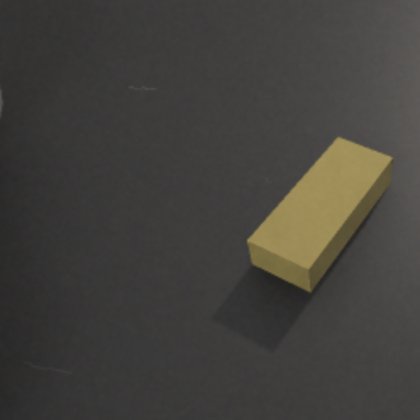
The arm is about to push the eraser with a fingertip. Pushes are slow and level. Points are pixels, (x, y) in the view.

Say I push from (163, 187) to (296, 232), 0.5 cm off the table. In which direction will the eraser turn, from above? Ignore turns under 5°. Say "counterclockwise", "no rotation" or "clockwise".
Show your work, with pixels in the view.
In the view, it goes mostly right.
The center of mass is at (325, 208).
The push's line passes below the center of mass.
Pushing right, below the center of mass, turns it counterclockwise.
Answer: counterclockwise
